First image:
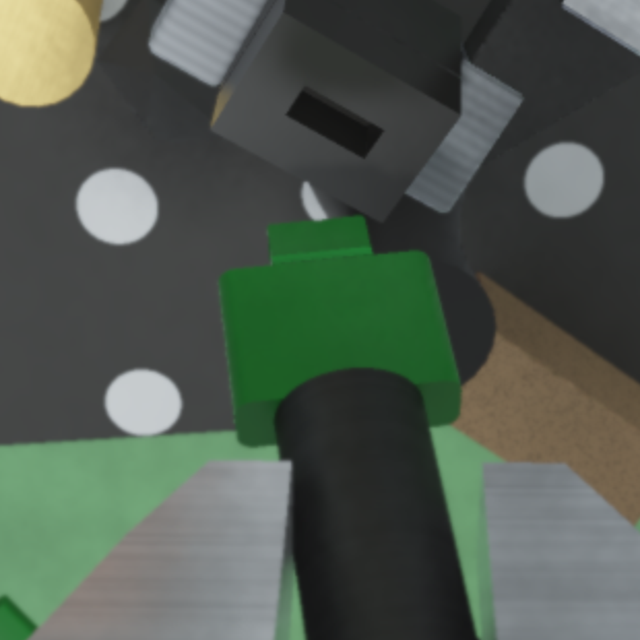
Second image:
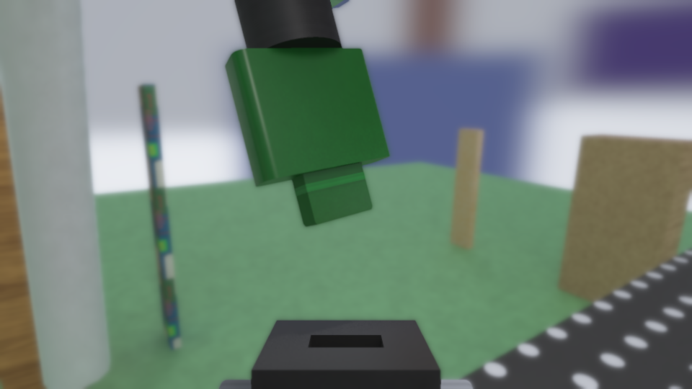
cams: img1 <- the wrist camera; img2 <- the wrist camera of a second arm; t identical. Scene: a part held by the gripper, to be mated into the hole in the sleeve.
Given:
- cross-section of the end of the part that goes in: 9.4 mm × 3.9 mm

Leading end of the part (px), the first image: [315, 234]
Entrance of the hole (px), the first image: [335, 122]
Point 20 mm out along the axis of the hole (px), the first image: [322, 227]
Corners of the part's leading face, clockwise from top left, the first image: [269, 224], [361, 215], [361, 243], [271, 252]
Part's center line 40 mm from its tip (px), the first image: [378, 569]
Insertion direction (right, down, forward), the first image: [0.03, -0.64, 0.77]
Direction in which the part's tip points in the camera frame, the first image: [-0.16, -0.76, 0.64]
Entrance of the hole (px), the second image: [345, 340]
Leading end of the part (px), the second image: [339, 218]
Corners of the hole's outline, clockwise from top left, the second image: [310, 334], [381, 334], [384, 347], [307, 347]
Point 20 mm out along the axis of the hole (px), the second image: [345, 190]
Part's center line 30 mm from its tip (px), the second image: [286, 13]
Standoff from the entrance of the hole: 16 mm
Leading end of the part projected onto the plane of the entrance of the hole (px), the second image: [339, 331]
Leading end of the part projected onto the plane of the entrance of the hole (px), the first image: [326, 151]

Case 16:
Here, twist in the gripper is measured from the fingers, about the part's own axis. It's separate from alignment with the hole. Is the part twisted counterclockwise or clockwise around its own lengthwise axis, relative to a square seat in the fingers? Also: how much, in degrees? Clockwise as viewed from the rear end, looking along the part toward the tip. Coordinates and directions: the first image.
0°

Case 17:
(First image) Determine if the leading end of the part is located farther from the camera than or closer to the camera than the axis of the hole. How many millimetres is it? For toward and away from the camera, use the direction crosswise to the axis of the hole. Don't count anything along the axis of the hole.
Farther, 3 mm

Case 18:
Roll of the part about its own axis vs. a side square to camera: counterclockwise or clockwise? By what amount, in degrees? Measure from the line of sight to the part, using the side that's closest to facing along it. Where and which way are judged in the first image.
Clockwise, 6°

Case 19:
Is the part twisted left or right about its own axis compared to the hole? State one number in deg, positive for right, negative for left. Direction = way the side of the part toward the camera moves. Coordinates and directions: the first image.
-32

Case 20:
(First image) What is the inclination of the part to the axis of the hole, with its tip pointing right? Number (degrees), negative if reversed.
-12

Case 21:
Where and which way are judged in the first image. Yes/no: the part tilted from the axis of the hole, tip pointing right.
No

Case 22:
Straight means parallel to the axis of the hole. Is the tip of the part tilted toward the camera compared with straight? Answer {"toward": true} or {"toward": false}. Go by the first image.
{"toward": true}

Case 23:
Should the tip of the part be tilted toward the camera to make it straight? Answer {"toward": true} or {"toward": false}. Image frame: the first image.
{"toward": false}

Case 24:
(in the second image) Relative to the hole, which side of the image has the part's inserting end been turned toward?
Right

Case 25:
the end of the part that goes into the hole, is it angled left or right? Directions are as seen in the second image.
right
